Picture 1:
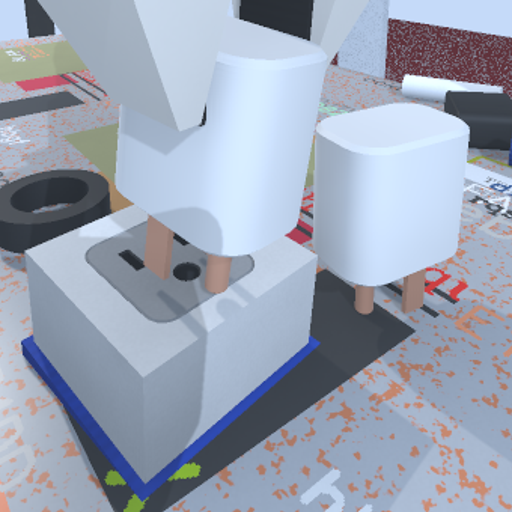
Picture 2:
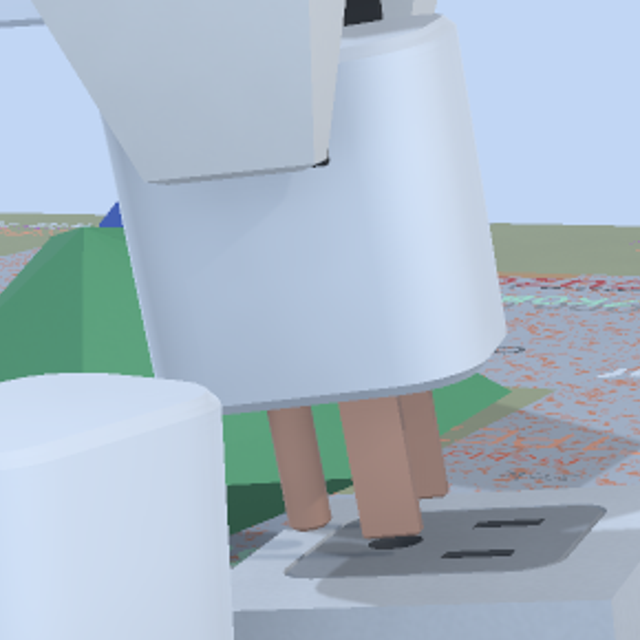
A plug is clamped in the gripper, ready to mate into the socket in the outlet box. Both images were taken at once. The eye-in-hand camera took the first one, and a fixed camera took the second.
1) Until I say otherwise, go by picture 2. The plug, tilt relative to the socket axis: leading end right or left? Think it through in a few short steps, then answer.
Leading end at [362, 520]
30 mm back along its center line: [312, 252]
If it were straight, that would be at [329, 247]
The difference has a component of 16.6 px left
At about 9.46 px/mm, that's 16.6 / 9.46 = 1.8 mm
Its back end leans asin(1.8 / 30) = 3° that way, so its leading end points right
Answer: right

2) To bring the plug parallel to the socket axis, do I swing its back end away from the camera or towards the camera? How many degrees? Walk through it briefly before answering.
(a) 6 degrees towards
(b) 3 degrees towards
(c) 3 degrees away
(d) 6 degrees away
If it were straight, the plug would be seen about 77° from end-on
It's seen about 74° from end-on
Its back end leans 77 - 74 = 3° towards the camera, so its leading end points away from the camera
Answer: c

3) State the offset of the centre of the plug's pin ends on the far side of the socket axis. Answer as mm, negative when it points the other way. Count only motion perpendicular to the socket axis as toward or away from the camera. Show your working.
Picture 2: leading end at [362, 520], socket at [447, 540]
Picture 1: leading end at [196, 272], socket at [170, 258]
Let g be the gap along the axis, d the offset away from picture 2's camera, and s the offset to the right in picture 2
s ≈ -8.9 mm
In picture 2 it looks 3.1 mm out along the axis: 0.97 g + 0.23 d = 3.1
In picture 1 it looks -3.0 mm out along the axis: 0.79 g - 0.51 d + 0.34 s = -3.0
Solving: g = 2.3 mm, d = 3.6 mm
Answer: 3.6

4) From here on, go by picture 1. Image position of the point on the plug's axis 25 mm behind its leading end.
[209, 164]

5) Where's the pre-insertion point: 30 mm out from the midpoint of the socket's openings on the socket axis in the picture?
[170, 135]

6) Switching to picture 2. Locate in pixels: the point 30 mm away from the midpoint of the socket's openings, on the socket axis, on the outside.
[416, 263]

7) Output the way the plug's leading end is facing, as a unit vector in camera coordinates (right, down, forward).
[0.18, 0.94, 0.28]

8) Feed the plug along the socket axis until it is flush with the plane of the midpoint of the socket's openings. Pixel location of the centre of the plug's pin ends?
[365, 541]

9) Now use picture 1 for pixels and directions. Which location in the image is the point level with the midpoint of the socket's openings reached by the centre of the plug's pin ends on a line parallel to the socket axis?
[195, 281]

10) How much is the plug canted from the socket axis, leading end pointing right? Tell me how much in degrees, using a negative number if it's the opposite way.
-5
